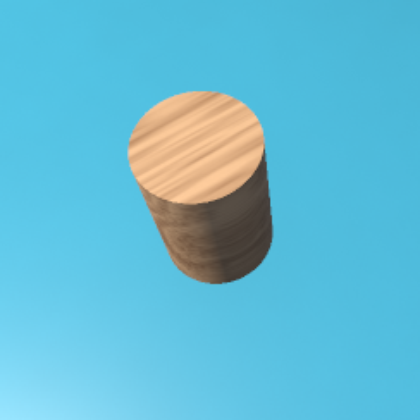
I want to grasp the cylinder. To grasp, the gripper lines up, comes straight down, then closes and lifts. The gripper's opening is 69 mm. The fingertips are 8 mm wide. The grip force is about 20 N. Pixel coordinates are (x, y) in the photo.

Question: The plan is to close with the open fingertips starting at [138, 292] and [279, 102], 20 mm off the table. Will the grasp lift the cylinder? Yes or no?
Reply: Yes
